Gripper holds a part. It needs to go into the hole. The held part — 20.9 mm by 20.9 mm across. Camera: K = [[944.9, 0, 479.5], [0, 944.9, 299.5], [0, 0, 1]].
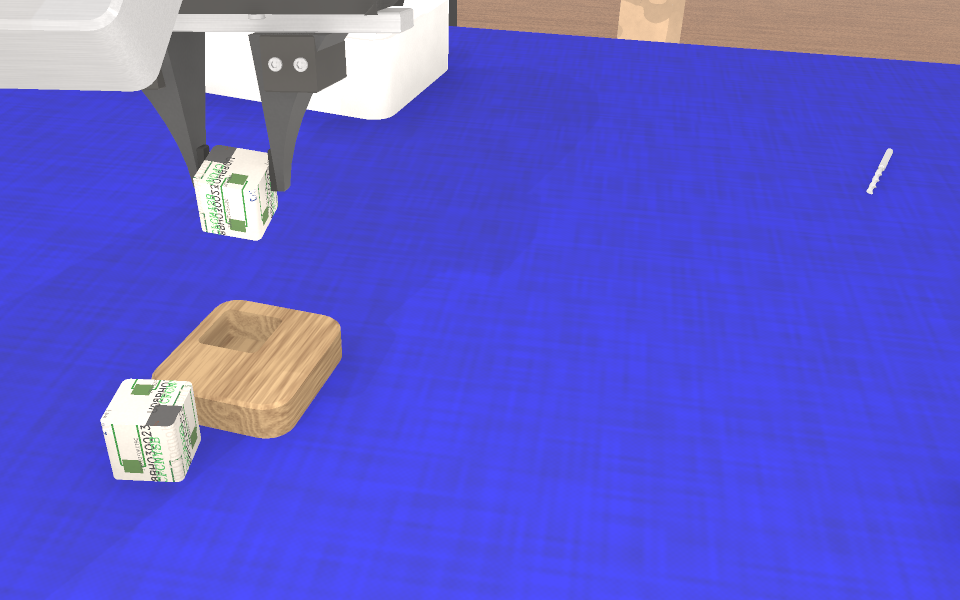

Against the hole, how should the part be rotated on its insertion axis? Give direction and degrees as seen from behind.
Clockwise 7°

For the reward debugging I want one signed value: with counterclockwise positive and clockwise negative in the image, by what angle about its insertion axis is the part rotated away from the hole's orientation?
7°

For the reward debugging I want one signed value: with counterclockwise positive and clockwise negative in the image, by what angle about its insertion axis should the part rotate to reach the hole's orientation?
-7°

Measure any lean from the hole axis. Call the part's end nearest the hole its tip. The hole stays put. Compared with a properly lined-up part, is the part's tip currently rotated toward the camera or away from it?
The tip is rotated 13° away from the camera.

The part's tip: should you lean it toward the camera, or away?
toward

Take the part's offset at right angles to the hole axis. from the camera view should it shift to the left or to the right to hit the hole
to the left

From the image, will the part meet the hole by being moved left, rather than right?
Yes

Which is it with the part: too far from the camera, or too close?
Too far from the camera, 24 mm.
